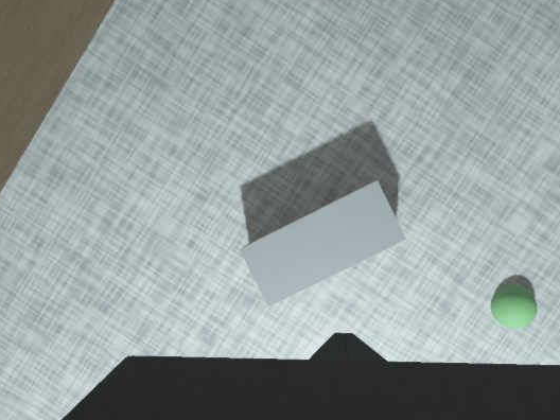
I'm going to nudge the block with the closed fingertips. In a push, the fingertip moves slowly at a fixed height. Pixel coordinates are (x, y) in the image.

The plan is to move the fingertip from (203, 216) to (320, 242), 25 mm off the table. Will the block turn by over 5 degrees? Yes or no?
Yes
